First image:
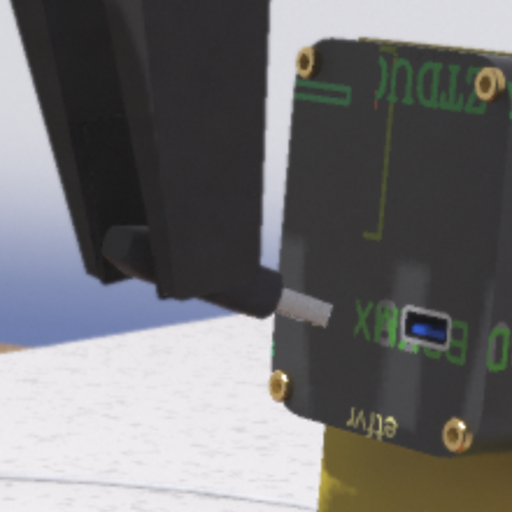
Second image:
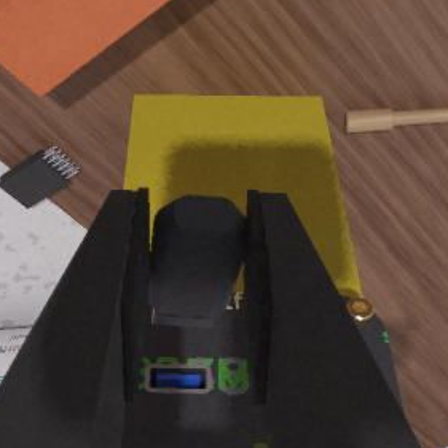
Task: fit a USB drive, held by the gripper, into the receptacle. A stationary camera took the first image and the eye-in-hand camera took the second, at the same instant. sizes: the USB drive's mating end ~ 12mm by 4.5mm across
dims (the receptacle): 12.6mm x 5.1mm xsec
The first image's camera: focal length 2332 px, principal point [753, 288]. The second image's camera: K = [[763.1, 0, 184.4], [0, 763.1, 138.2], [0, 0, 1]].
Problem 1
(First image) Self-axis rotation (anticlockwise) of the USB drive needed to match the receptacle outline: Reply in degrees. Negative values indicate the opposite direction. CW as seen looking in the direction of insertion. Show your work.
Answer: Across its tip, its midline runs from [308, 323] to [316, 300]
Matched to the receptacle, that would run from [308, 323] to [316, 300]
So it's rolled about 0°
Answer: 0
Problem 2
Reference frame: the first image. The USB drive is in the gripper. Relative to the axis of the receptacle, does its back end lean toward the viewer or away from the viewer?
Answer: Away
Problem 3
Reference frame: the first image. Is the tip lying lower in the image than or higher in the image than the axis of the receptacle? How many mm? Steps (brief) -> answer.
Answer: Tip at [312, 311], receptacle at [426, 327]
Gap along the axis ≈ 26.7 mm
Pushed straight in, it lands at [424, 310]
Its miss has a component of 17.3 px toward the top of the picture
Scale that way ≈ 5.15 px/mm
Offset = 17.3 / 5.15 = 3.4 mm
Answer: 3.4 mm higher
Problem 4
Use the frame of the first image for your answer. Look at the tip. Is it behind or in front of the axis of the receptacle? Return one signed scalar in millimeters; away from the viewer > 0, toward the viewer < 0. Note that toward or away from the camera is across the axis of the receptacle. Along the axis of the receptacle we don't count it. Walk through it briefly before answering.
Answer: The first image: tip at [312, 311], receptacle at [426, 327]
The second image: tip at [182, 315], receptacle at [178, 378]
Let g be the gap along the axis, d the offset away from the first image's camera, and s the offset downward in the first image
s ≈ -3.4 mm
In the first image it looks 20.8 mm out along the axis: 0.77 g + 0.64 d = 20.8
In the second image it looks 1.0 mm across the axis (right is positive): 0.99 d - 0.13 s = 1.0
Solving: g = 26.5 mm, d = 0.6 mm
Answer: +0.6
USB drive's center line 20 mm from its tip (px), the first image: [223, 280]
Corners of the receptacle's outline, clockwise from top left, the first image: [406, 310], [448, 319], [446, 346], [404, 335]
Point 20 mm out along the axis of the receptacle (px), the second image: [177, 322]
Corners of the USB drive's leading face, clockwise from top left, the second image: [153, 302], [213, 306], [213, 328], [151, 324]
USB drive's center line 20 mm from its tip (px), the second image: [192, 273]
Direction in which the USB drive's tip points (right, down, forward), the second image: [-0.08, 0.56, 0.83]
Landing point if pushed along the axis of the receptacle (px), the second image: [182, 391]
